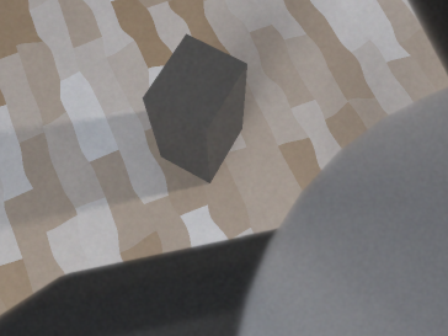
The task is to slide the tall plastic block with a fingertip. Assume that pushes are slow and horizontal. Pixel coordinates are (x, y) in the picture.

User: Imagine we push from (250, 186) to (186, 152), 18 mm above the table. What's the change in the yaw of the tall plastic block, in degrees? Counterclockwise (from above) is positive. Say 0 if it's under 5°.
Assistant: -44
